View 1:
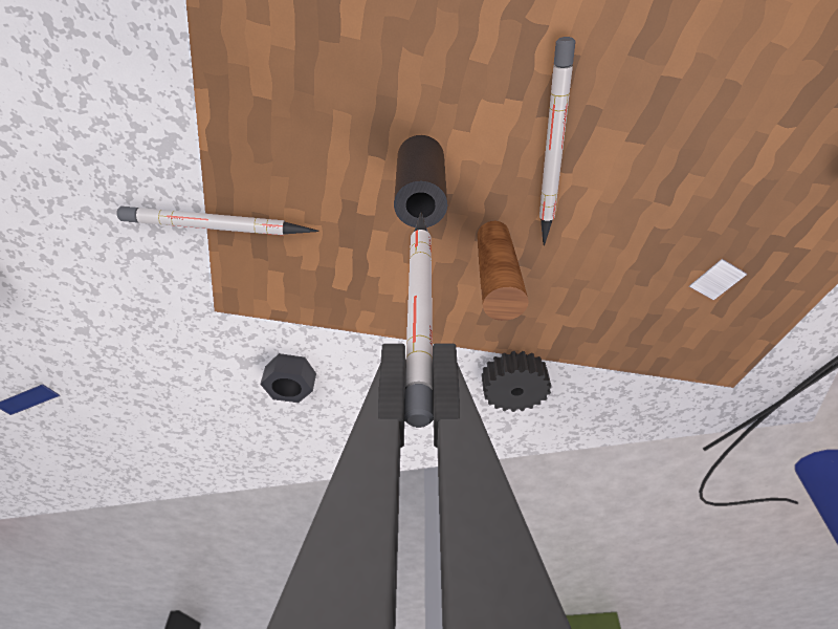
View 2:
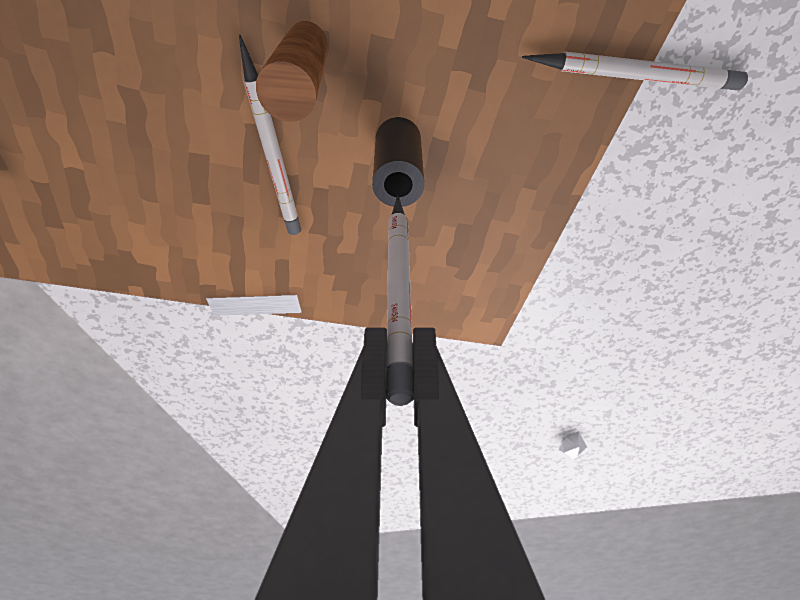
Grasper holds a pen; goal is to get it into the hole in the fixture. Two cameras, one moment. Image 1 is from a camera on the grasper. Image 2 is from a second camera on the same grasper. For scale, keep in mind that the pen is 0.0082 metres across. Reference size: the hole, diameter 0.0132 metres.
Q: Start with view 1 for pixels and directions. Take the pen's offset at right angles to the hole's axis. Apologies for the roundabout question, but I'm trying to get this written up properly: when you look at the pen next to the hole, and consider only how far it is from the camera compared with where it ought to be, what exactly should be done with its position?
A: Move it farther from the camera
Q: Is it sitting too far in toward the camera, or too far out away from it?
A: Too far in toward the camera
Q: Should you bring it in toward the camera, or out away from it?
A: Out away from it
